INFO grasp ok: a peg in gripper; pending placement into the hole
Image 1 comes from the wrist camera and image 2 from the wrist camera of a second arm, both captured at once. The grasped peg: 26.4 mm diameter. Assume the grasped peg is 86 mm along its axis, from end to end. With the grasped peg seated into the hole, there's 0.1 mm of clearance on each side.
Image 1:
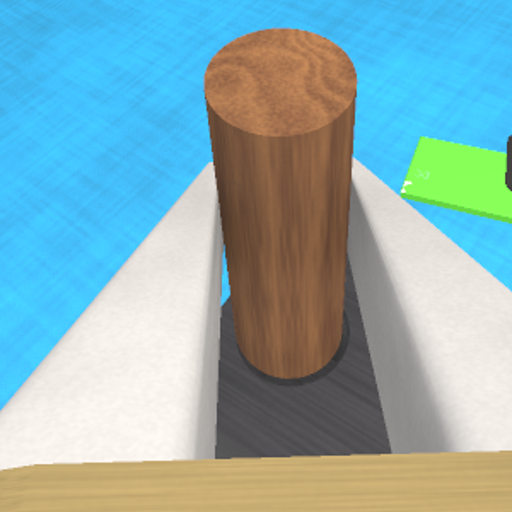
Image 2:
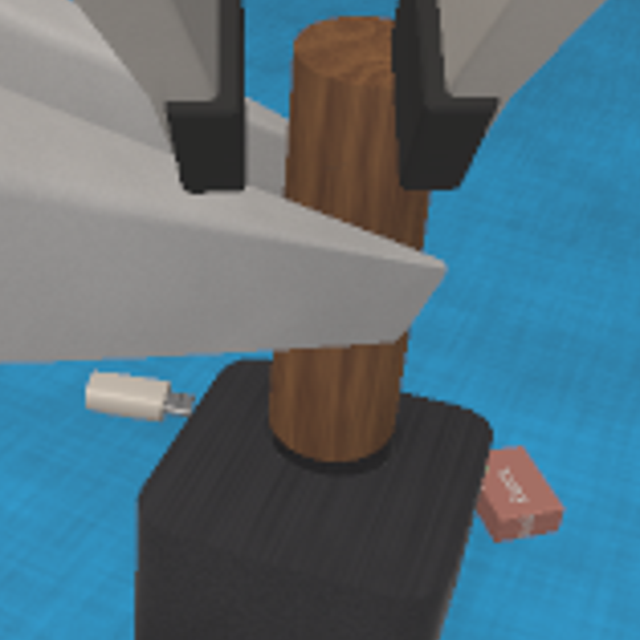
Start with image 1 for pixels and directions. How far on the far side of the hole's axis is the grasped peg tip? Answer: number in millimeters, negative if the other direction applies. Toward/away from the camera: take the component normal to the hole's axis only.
-0.7

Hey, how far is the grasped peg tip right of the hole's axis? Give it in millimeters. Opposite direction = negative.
-0.7

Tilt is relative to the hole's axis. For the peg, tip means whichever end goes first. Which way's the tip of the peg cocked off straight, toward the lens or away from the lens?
Away

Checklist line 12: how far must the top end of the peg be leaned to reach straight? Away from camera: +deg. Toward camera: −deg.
4.3°

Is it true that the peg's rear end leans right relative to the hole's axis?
yes

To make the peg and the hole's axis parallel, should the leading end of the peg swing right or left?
right
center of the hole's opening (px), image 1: (292, 330)
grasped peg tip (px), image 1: (288, 325)
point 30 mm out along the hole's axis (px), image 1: (277, 258)
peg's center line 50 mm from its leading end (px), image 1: (284, 202)
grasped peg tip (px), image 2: (331, 416)
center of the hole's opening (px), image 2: (334, 431)
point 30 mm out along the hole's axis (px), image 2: (350, 314)
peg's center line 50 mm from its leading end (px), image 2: (354, 222)
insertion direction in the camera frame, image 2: [-0.06, 0.91, 0.41]
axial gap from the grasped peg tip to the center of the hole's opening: 3.9 mm
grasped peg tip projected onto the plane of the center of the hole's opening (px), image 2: (329, 430)
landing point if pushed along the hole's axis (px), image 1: (290, 333)
